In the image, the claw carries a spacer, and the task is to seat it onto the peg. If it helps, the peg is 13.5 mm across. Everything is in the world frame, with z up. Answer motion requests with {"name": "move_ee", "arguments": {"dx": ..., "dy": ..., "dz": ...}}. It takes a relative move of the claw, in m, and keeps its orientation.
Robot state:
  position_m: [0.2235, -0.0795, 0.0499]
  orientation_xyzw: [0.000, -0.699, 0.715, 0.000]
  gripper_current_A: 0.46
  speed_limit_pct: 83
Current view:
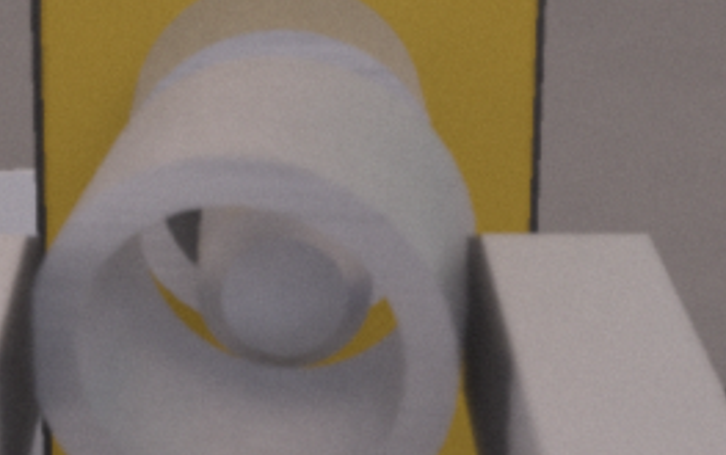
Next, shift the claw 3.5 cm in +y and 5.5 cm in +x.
{"name": "move_ee", "arguments": {"dx": 0.0550, "dy": 0.0350, "dz": 0.0000}}
